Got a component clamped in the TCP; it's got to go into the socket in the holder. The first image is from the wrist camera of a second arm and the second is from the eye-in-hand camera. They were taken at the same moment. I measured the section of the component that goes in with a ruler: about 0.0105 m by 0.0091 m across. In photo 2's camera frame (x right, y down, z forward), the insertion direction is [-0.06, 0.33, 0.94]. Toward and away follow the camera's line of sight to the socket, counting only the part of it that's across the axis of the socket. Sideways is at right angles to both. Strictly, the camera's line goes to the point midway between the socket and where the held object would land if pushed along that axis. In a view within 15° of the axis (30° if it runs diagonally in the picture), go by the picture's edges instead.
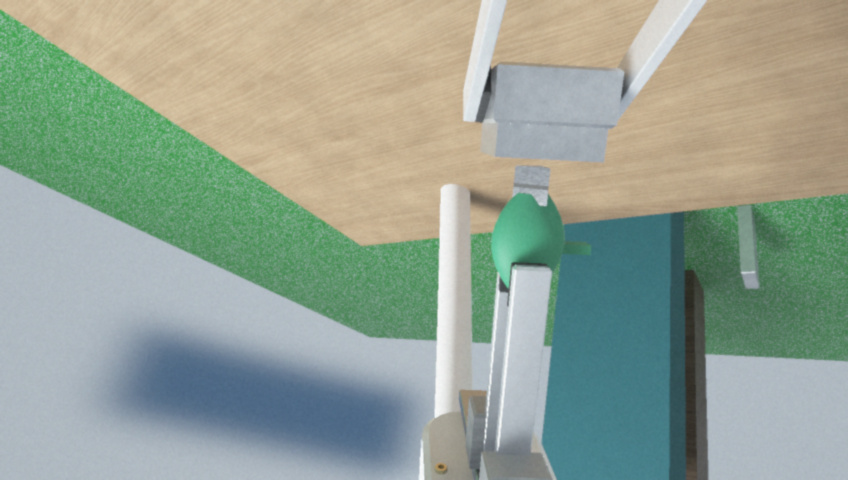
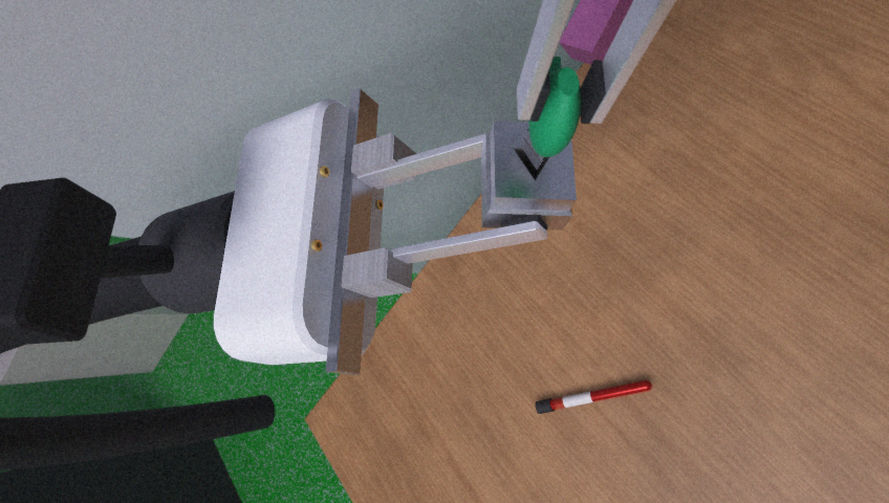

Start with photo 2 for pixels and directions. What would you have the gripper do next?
It's lined up and straight, so guide it straight in.
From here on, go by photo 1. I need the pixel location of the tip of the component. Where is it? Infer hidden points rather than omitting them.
x=535, y=166
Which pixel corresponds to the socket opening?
x=536, y=156
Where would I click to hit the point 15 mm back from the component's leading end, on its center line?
x=530, y=216
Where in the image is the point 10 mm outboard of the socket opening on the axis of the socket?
x=533, y=190
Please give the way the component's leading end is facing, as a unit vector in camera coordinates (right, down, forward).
[0.05, -0.97, -0.23]
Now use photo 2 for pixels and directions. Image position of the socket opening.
x=534, y=159
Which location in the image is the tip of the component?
x=535, y=155
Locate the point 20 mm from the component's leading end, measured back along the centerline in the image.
x=551, y=121
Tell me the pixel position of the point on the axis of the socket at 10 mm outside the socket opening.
x=541, y=143
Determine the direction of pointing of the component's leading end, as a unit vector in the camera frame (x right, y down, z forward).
[-0.06, 0.33, 0.94]
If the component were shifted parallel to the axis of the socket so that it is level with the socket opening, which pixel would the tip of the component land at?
x=534, y=159
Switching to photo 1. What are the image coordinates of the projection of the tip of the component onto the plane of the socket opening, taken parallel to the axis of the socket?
x=536, y=156
